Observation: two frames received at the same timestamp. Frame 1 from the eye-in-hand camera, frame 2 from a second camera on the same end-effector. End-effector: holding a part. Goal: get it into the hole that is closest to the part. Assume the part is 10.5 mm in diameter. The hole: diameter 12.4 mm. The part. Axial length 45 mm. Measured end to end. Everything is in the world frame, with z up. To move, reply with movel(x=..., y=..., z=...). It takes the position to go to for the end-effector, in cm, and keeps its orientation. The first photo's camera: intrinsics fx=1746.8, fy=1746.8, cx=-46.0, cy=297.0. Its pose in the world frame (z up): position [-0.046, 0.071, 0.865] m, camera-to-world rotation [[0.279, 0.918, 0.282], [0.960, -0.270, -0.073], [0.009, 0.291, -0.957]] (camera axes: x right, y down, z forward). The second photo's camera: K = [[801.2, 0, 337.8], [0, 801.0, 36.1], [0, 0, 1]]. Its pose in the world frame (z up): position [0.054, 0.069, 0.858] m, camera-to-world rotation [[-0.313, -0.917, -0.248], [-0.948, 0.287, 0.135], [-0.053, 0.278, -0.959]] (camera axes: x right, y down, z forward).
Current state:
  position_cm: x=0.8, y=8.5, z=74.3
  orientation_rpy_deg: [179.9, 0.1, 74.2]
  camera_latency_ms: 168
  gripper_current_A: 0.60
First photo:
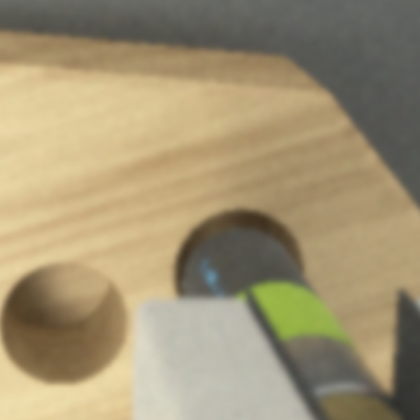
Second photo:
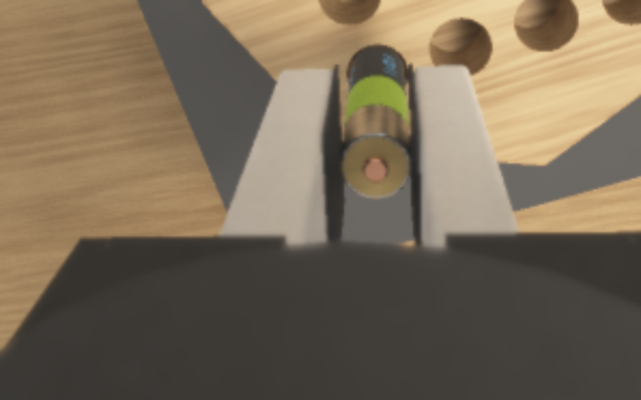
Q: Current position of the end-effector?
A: x=0.8, y=8.5, z=74.3
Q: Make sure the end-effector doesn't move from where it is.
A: movel(x=0.8, y=8.5, z=74.3)
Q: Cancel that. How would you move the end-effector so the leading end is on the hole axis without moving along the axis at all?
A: movel(x=0.7, y=8.5, z=74.3)
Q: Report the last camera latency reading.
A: 168 ms
